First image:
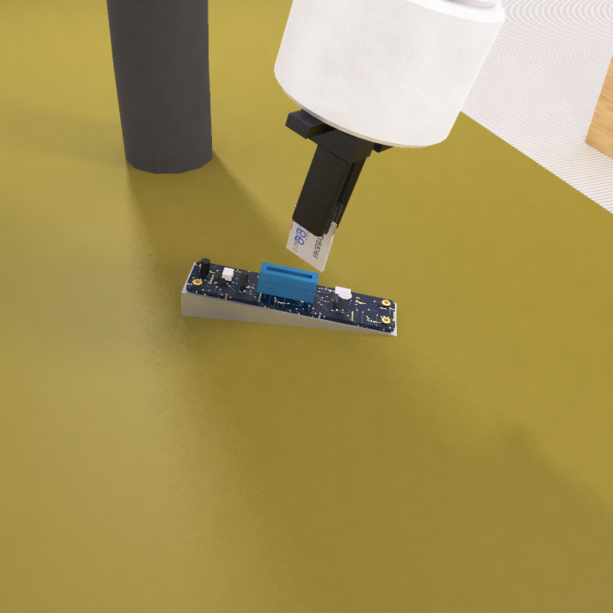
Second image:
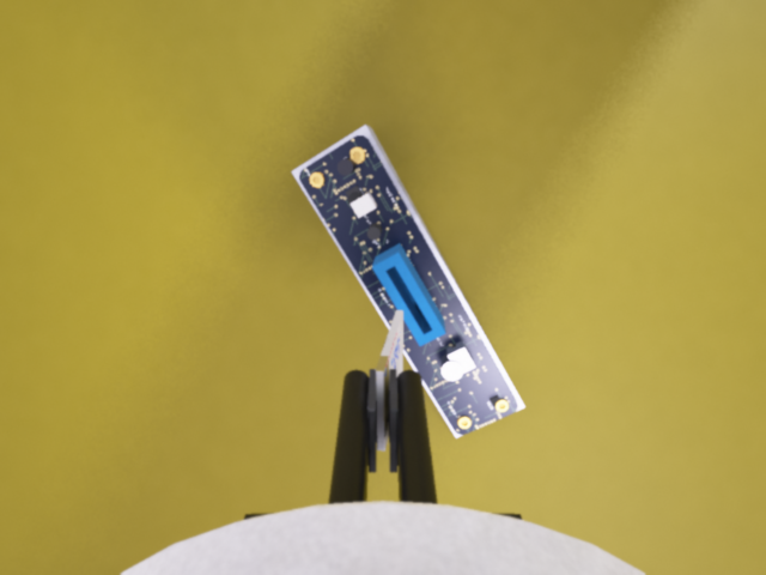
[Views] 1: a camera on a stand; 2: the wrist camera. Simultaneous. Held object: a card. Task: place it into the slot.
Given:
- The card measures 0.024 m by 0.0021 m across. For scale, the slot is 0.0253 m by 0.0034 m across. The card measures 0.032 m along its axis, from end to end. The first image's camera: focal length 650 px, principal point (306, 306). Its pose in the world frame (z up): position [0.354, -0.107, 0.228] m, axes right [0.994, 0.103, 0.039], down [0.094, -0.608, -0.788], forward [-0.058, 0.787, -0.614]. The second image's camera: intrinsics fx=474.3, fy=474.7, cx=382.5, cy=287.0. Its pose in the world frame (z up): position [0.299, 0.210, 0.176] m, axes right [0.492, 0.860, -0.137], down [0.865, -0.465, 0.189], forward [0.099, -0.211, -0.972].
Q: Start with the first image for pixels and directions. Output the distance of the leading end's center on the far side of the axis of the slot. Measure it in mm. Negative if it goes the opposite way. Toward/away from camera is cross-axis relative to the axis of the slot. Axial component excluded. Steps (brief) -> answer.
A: The first image: leading end at (304, 259), slot at (289, 272)
The second image: leading end at (399, 345), slot at (409, 301)
Let g be the gap along the axis, d the offset away from the first image's camera, and s the offset to the right in the first image
s ≈ 6.5 mm
In the first image it looks 8.4 mm out along the axis: 0.81 g + 0.58 d - 0.01 s = 8.4
In the second image it looks -2.3 mm across the axis (right is positive): 0.85 d + 0.53 s = -2.3
Solving: g = 15.3 mm, d = -6.8 mm
Answer: -6.8
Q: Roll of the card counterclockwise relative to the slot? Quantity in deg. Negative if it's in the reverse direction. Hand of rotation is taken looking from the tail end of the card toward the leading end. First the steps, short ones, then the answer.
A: Across its leading end, its midline runs from (287, 247) to (322, 271)
Matched to the slot, that would run from (282, 254) to (327, 264)
So it's rolled about 31° clockwise
Answer: -31
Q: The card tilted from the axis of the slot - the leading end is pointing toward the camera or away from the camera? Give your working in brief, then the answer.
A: Leading end at (304, 259)
10 mm back along its center line: (308, 245)
If it were straight, that would be at (308, 243)
The difference has a component of 1.6 px toward the camera
At about 1.06 px/mm, that's 1.6 / 1.06 = 1.5 mm
Its tail end leans asin(1.5 / 10) = 9° that way, so its leading end points away from the camera
Answer: Away
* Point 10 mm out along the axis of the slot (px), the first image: (292, 257)
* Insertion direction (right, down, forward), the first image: [-0.17, 0.77, 0.62]
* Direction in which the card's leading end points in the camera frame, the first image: [-0.19, 0.66, 0.72]
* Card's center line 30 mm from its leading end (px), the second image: (381, 407)
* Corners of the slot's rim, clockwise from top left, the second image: (385, 270), (394, 265), (432, 330), (423, 334)
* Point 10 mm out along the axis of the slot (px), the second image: (409, 311)
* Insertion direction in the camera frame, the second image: [0.07, -0.30, 0.95]
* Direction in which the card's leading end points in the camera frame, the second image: [0.18, -0.40, 0.90]
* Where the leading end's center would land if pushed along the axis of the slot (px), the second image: (401, 326)
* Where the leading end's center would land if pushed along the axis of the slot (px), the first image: (299, 282)
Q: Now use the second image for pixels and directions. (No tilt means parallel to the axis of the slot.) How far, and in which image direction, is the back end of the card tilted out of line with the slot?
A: 6° to the left
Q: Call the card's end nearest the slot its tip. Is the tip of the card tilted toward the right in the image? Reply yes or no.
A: yes
